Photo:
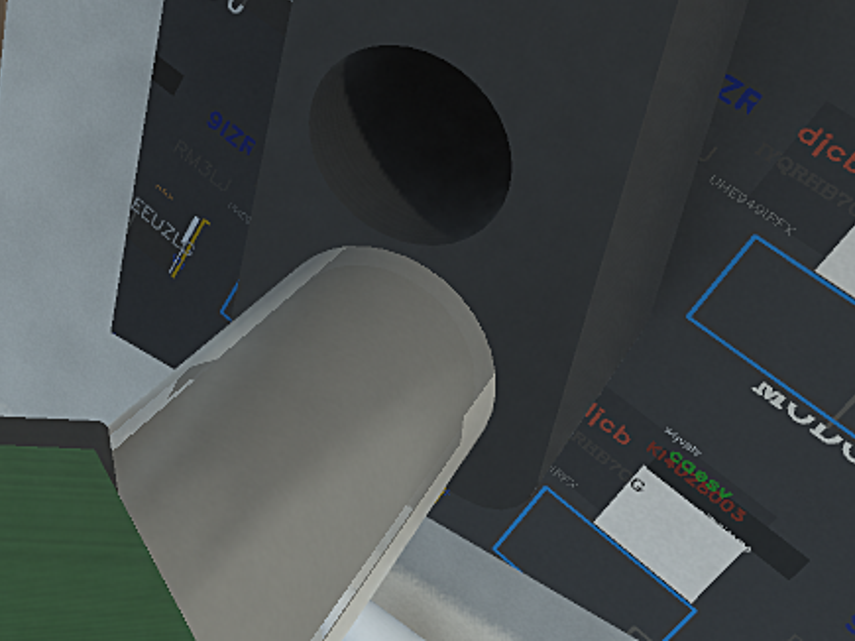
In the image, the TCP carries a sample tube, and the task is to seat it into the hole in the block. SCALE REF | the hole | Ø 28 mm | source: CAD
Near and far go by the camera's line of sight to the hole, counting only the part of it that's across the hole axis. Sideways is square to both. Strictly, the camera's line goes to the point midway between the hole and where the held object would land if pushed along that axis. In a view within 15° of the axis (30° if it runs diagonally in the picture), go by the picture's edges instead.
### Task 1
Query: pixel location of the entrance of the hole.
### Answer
(405, 145)
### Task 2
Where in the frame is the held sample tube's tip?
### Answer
(381, 353)
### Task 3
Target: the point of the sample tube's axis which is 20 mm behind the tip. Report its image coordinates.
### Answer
(314, 427)
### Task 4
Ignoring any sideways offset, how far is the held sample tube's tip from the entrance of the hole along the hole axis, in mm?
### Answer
34.8 mm
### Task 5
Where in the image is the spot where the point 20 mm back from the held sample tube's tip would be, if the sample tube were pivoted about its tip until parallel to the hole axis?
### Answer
(297, 438)
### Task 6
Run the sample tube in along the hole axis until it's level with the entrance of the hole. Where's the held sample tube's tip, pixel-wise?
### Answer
(494, 237)
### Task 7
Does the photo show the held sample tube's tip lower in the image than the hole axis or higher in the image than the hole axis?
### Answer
lower
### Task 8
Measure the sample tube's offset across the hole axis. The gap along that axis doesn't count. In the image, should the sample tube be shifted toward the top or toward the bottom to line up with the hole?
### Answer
Toward the top
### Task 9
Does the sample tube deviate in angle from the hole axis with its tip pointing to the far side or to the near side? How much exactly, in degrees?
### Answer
far side, 7.1°
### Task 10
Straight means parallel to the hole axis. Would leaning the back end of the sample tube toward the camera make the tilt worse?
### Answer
Yes
